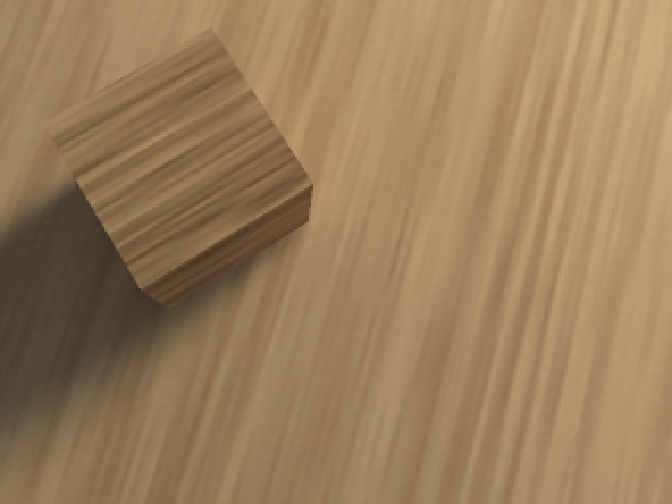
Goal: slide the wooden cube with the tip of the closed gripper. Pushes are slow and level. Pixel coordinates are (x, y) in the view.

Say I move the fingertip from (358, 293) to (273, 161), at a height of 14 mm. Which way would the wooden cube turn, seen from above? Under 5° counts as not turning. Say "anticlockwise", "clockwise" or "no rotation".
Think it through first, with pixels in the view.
In the view, it goes mostly up.
The center of mass is at (188, 177). Projected to the push's height, it's at (192, 186).
The push's line passes right of the center of mass.
Pushing up, right of the center of mass, turns it counterclockwise.
Answer: anticlockwise
